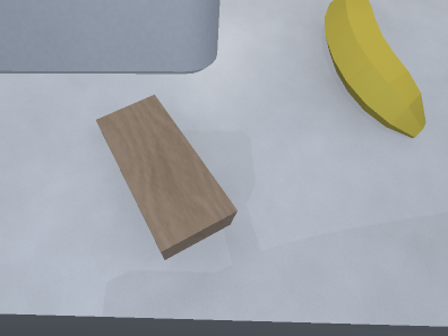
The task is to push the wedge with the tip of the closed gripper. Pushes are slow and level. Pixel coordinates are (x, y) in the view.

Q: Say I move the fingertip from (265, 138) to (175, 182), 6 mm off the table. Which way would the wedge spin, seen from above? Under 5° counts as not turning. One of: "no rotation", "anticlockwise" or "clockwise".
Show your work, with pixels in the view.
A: In the view, it goes mostly left.
The center of mass is at (168, 182).
The push's line passes through the center of mass.
Pushing left, through the center of mass, slides it with almost no turn.
Answer: no rotation
